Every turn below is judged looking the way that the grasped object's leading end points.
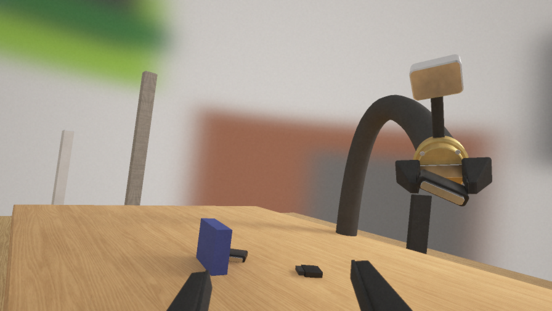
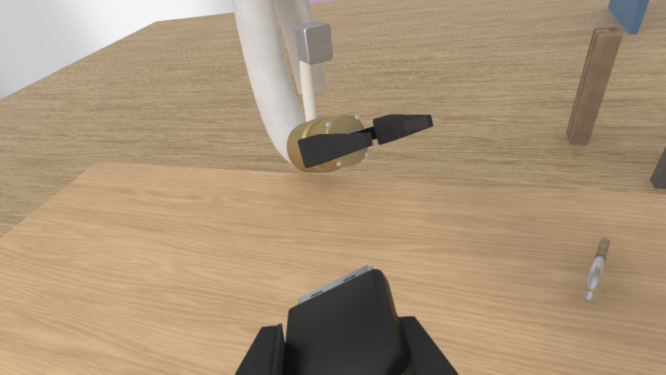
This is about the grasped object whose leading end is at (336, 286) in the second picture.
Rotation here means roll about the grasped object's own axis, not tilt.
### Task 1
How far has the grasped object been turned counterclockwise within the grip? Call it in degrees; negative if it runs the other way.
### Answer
27

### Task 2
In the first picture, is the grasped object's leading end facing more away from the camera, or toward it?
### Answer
Toward
